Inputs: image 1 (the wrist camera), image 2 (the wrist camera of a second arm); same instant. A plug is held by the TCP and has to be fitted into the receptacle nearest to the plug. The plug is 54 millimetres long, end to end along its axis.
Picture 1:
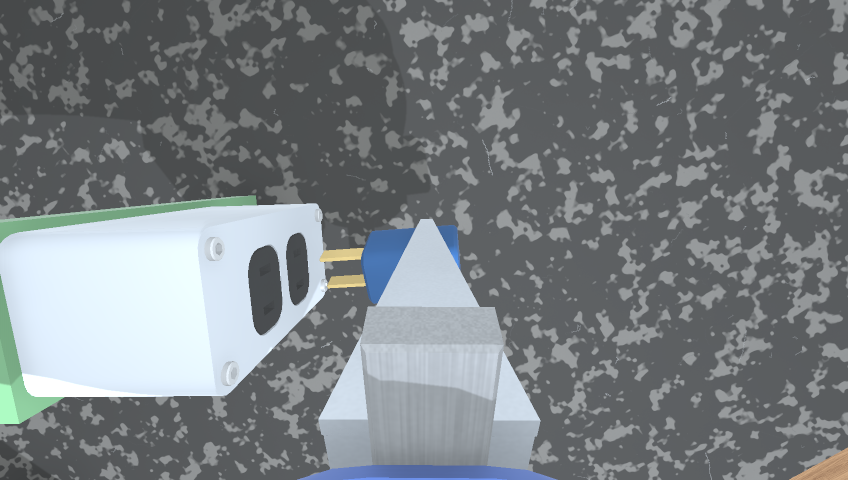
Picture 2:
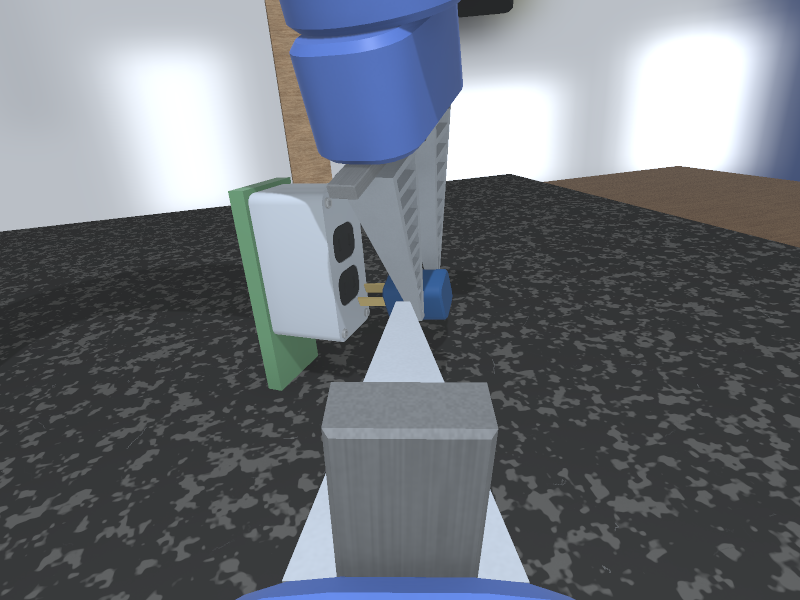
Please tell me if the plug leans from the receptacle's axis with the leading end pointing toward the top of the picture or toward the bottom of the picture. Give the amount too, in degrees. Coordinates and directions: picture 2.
4.2 degrees down

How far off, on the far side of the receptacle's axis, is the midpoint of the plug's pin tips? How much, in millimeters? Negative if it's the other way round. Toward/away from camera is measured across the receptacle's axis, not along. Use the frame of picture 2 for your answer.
0.2

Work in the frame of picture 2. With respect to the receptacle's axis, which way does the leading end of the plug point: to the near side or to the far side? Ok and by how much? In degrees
1.6 degrees to the near side

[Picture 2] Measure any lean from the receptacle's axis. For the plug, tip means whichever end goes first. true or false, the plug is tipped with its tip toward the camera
true

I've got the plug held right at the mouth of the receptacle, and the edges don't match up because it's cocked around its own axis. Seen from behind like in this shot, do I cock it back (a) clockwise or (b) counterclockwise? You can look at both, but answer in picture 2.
a

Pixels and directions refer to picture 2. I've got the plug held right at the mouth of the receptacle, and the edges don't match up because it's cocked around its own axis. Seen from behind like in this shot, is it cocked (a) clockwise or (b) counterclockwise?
b
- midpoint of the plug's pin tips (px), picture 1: (325, 269)
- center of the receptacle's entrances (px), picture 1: (298, 268)
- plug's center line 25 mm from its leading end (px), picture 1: (385, 265)
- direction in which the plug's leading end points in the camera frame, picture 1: [-0.99, 0.07, 0.11]
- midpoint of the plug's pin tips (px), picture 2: (361, 294)
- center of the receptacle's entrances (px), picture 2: (349, 285)
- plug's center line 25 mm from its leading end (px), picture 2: (399, 294)
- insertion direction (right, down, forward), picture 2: [-0.93, -0.08, 0.35]
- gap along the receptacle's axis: 8.9 mm
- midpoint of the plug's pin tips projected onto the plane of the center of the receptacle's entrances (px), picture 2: (349, 293)
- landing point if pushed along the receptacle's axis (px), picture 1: (303, 270)
